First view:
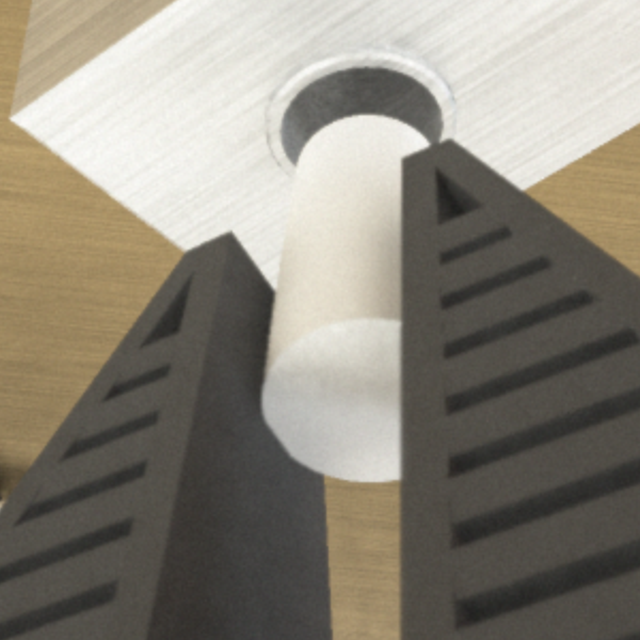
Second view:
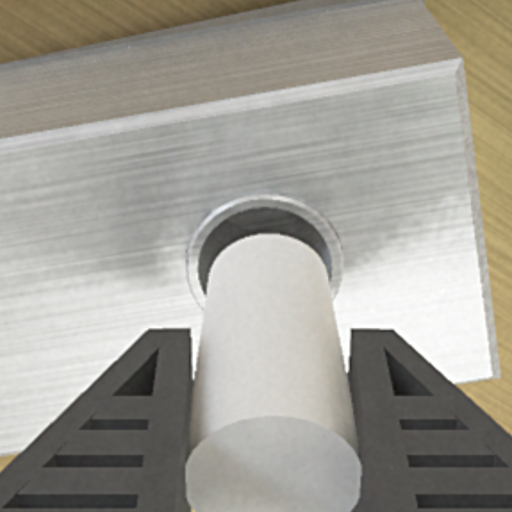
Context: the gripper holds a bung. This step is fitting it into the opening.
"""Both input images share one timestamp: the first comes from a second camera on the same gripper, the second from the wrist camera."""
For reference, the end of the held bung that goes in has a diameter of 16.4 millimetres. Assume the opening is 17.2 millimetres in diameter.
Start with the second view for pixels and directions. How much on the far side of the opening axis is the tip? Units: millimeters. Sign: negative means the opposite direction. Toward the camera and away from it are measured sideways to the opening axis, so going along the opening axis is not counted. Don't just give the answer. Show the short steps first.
The second view: tip at (268, 283), opening at (264, 269)
The first view: tip at (367, 175), opening at (361, 130)
Let g be the gap along the axis, d the offset away from the second view's camera, and s the offset to the right in the second view
s ≈ 0.4 mm
In the second view it looks 1.7 mm out along the axis: 0.44 g + 0.9 d = 1.7
In the first view it looks 4.7 mm out along the axis: 0.68 g - 0.68 d + 0.3 s = 4.7
Solving: g = 5.8 mm, d = -0.9 mm
=> -0.9

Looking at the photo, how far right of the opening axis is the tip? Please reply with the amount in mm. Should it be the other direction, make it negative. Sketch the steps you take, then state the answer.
Tip at (268, 283), opening at (264, 269)
Gap along the axis ≈ 5.8 mm
Pushed straight in, it lands at (267, 262)
Its miss has a component of 3.0 px right
Scale that way ≈ 7.88 px/mm
Offset = 3.0 / 7.88 = 0.4 mm
=> 0.4

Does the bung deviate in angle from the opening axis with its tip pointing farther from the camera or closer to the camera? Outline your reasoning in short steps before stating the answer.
If it were straight, the bung would be seen about 27° from end-on
It's seen about 37° from end-on
Its rear end leans 37 - 27 = 10° farther from the camera, so its tip points closer to the camera
=> Closer
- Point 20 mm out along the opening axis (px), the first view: (380, 275)
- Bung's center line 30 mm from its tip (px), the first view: (370, 388)
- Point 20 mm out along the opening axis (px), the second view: (267, 349)
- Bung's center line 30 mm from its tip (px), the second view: (272, 469)
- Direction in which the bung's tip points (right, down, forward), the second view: [0.00, -0.51, 0.86]
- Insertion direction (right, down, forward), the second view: [0.00, -0.35, 0.94]
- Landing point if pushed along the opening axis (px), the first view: (363, 137)

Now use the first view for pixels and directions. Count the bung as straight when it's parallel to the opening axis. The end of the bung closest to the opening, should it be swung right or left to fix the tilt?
It should be swung left.

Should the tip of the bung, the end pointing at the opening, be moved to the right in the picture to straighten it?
No
